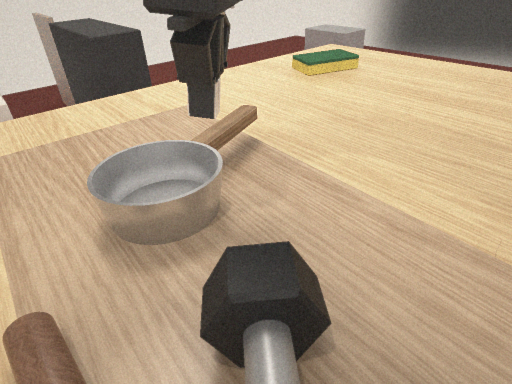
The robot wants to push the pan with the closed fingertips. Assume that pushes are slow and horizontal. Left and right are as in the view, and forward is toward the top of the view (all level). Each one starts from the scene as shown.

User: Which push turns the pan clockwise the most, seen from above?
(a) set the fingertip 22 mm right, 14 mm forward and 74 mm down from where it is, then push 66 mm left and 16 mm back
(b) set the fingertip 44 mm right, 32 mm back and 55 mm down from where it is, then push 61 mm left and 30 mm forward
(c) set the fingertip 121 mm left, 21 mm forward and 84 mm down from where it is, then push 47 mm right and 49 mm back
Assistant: (a)

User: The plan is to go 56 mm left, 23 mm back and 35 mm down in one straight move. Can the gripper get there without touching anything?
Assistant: Yes
